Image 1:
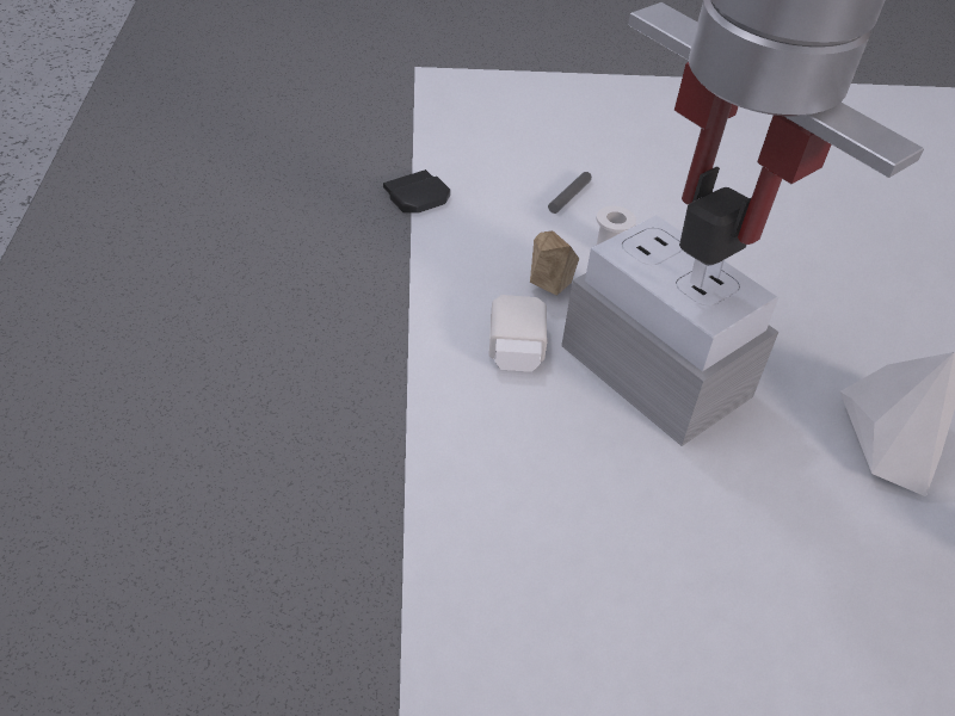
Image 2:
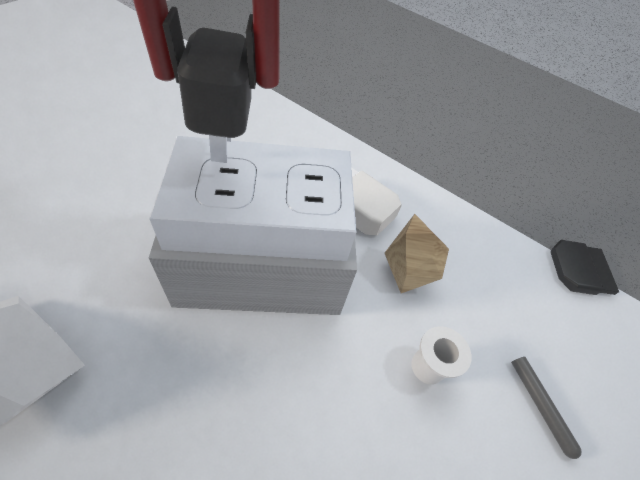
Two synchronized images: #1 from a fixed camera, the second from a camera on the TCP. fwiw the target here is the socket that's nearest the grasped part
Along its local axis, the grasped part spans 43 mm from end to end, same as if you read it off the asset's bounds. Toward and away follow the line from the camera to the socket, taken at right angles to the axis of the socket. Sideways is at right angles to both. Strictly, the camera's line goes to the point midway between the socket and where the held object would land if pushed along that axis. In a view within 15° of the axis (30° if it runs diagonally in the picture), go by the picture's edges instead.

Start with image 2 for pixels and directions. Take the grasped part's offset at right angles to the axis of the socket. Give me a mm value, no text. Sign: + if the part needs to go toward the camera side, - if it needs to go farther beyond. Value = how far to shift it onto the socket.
9.0
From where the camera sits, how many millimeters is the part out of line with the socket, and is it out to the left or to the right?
0.7 mm, to the left
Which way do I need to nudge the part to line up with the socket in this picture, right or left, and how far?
Right, 0.7 mm
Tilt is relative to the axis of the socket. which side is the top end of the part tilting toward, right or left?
right
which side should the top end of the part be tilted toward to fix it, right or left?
left
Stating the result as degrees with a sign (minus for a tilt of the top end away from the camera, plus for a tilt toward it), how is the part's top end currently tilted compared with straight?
+1.7°
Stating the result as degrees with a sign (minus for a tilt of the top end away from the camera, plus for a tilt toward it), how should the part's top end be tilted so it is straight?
-1.7°
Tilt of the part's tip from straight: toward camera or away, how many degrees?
Away, 1.7°
